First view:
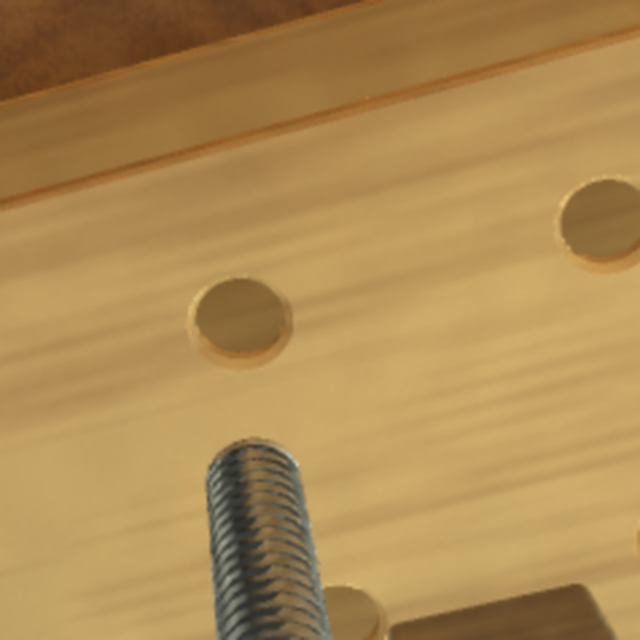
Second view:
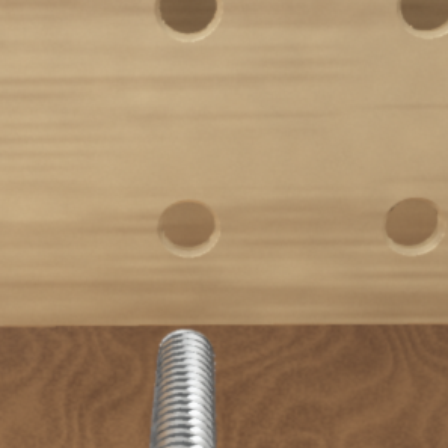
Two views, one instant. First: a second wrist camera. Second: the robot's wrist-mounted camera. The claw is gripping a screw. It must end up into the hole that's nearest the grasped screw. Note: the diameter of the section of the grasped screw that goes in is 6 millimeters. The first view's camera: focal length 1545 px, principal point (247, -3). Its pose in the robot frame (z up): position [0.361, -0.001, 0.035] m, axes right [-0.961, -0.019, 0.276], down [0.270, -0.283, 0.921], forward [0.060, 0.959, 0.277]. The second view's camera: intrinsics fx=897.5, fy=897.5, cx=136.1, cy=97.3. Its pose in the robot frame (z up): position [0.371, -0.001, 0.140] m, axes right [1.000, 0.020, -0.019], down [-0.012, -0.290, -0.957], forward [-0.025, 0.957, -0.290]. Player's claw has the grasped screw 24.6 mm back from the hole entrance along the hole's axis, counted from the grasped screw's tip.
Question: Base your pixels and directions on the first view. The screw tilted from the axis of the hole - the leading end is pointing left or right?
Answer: left

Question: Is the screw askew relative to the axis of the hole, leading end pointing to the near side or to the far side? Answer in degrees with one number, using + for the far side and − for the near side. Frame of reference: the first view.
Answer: 1

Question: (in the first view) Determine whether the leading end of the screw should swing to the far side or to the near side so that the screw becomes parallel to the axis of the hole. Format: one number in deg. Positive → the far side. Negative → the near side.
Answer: -1

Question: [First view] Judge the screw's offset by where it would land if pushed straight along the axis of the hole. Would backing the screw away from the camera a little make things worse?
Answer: No

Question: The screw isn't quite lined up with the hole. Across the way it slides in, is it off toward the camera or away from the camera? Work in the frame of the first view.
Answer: toward

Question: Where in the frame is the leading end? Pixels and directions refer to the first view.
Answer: (253, 478)

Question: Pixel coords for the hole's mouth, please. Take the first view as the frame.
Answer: (240, 323)

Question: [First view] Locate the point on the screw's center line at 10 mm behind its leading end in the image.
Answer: (266, 581)

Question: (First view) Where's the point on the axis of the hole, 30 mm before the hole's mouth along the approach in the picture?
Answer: (248, 573)

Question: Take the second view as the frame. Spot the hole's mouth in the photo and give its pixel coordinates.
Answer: (188, 228)

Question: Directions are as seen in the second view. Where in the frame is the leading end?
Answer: (186, 352)

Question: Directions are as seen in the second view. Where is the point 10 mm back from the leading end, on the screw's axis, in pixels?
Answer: (184, 413)

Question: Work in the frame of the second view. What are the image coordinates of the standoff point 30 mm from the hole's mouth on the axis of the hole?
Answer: (199, 361)

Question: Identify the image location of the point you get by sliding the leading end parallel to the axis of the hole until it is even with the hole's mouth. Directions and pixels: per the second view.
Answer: (180, 246)

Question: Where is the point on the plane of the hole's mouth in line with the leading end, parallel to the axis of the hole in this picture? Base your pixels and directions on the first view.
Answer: (245, 290)
